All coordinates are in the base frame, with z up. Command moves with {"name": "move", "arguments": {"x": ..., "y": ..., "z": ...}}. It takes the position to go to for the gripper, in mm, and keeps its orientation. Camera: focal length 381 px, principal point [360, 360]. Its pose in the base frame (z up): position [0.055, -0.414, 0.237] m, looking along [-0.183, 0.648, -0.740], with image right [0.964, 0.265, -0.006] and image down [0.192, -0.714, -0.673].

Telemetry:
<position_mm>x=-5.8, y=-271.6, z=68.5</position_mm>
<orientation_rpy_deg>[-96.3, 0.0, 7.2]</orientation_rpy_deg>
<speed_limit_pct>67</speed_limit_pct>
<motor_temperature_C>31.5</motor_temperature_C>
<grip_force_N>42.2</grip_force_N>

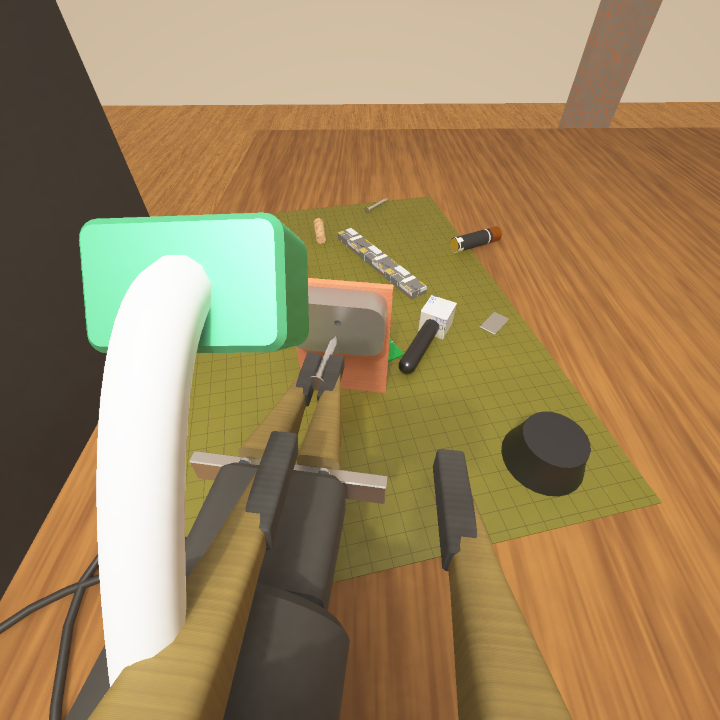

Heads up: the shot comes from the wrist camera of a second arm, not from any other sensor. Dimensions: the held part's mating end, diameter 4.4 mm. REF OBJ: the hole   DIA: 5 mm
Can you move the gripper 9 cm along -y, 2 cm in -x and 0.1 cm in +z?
{"name": "move", "arguments": {"x": -25.8, "y": -361.6, "z": 69.5}}

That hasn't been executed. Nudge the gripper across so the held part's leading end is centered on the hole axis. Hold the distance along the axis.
{"name": "move", "arguments": {"x": -5.7, "y": -271.6, "z": 73.2}}

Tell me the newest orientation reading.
[-96.3, 0.0, 7.2]
